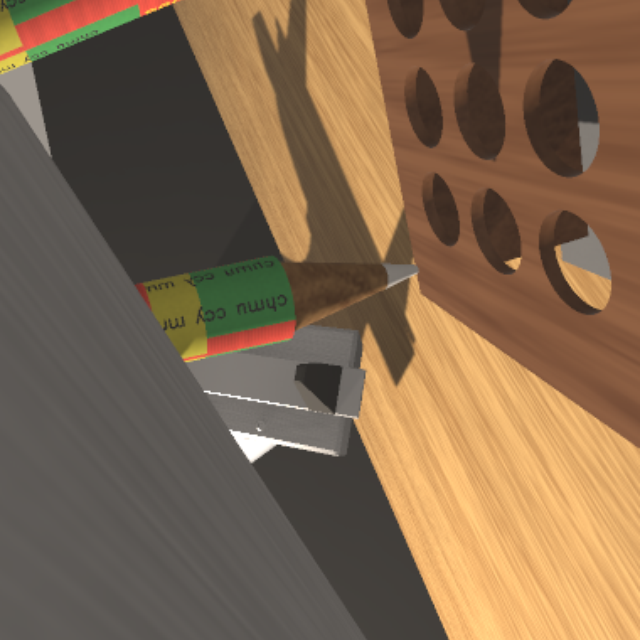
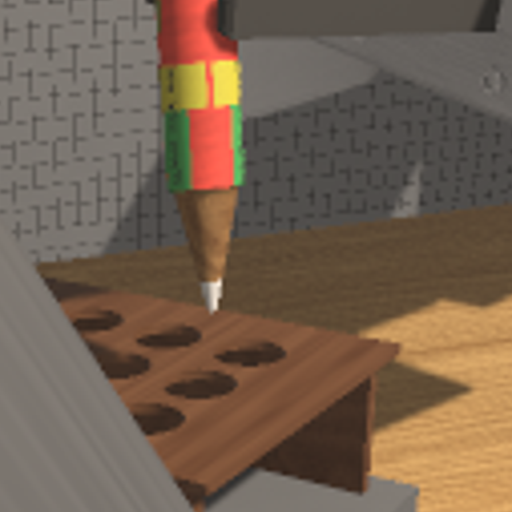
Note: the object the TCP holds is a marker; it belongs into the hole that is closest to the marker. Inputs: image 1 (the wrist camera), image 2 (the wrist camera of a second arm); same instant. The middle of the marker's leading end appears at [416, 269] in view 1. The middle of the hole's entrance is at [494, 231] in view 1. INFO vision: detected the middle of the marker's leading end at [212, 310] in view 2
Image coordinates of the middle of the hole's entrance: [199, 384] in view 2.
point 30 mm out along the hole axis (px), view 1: [300, 293]
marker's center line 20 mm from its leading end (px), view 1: [288, 296]
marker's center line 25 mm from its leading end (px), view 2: [204, 165]
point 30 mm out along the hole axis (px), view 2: [201, 220]
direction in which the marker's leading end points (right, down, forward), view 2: [0.09, 0.95, 0.31]
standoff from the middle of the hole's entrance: 13 mm
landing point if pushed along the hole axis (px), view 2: [211, 379]
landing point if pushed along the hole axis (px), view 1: [505, 240]
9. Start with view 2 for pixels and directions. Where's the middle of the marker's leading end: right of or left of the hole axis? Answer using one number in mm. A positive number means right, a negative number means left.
2
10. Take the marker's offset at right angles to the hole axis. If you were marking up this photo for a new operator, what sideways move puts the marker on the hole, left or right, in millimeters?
Left, 2 mm
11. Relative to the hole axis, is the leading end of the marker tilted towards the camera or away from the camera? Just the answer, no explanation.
towards
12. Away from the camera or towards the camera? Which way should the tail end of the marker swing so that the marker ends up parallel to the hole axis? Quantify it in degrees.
11° towards
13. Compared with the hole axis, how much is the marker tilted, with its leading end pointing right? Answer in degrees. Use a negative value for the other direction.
4
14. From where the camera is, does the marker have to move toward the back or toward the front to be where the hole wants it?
front
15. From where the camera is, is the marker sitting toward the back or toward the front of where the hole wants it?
back
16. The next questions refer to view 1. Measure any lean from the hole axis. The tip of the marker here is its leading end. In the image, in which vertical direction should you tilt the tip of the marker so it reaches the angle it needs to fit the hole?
Up
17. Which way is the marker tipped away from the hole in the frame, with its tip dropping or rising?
dropping
